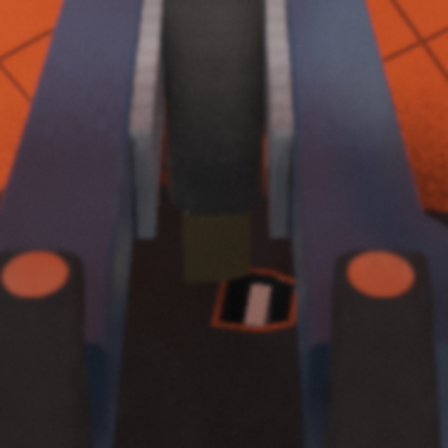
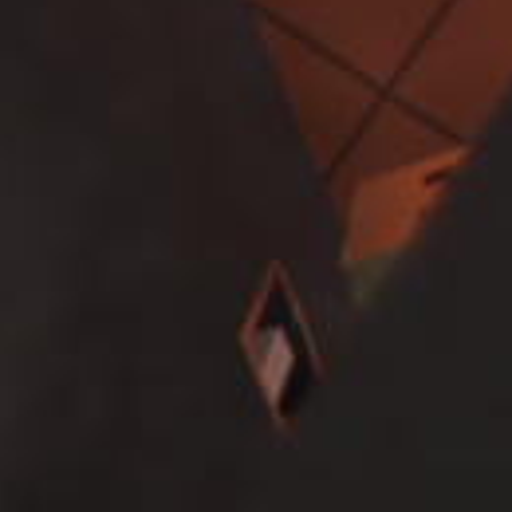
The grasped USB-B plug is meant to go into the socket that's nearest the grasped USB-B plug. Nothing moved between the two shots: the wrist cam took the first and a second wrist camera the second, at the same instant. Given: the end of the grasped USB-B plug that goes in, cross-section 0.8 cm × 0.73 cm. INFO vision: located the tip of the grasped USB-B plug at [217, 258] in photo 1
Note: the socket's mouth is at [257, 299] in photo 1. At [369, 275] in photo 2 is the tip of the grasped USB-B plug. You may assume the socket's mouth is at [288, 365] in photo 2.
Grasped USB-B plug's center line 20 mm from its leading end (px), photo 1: [215, 116]
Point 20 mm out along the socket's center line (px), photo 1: [259, 163]
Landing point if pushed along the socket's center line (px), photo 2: [253, 315]
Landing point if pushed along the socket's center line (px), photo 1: [217, 307]

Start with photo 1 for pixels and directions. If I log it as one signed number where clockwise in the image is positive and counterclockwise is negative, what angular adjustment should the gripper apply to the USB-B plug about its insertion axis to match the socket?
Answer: 9°

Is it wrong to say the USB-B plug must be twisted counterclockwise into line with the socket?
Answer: Yes

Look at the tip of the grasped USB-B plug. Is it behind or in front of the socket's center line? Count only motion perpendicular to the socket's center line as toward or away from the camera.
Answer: In front

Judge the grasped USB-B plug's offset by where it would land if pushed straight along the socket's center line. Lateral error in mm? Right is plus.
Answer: -4.7 mm

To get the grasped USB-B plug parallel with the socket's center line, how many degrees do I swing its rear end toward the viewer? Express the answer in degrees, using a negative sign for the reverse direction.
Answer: -1

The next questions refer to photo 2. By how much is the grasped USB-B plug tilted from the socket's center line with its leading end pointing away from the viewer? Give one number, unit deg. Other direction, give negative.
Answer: 1
